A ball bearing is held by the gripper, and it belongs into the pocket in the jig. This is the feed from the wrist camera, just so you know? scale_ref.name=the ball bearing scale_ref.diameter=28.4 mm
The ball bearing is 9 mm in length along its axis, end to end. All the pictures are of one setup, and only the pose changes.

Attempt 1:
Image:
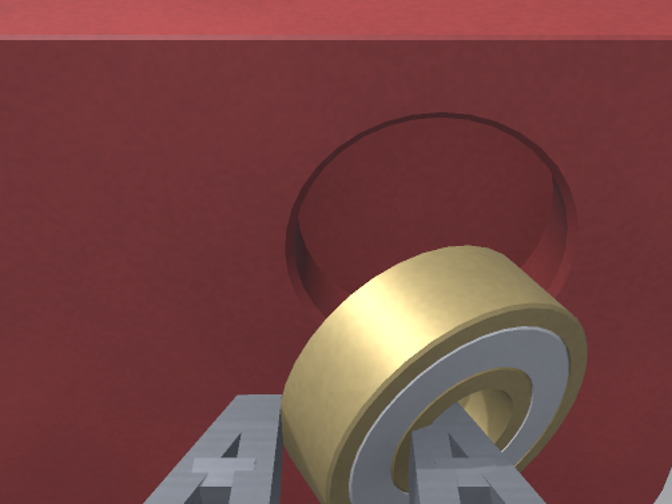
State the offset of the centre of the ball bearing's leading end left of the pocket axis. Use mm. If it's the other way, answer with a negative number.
3.4
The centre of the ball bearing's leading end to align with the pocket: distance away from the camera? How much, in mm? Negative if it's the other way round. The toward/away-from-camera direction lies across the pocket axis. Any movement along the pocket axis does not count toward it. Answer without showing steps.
-4.2
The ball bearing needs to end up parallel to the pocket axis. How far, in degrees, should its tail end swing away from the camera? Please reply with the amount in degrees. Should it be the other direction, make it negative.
-9.2
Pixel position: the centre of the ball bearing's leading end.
[410, 372]
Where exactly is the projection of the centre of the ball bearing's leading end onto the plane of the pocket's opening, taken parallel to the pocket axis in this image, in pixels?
[402, 289]

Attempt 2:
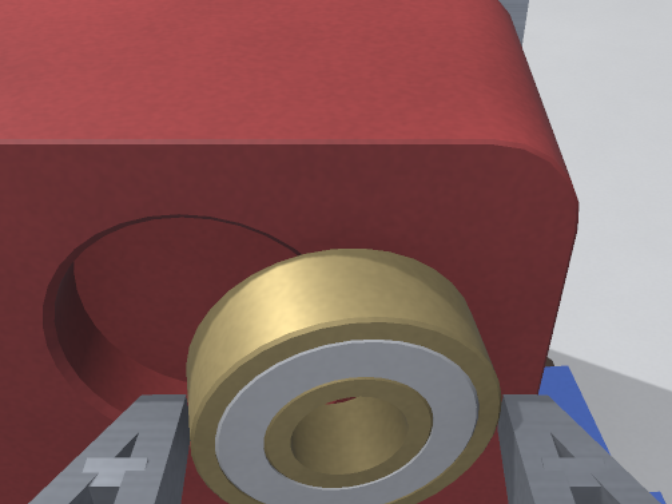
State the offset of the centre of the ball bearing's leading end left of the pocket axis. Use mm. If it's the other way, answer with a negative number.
-13.1
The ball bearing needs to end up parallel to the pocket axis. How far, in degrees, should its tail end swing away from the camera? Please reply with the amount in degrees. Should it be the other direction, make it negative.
-0.9
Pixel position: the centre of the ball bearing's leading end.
[333, 366]
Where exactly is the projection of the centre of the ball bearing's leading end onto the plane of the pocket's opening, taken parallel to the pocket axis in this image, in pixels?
[334, 349]
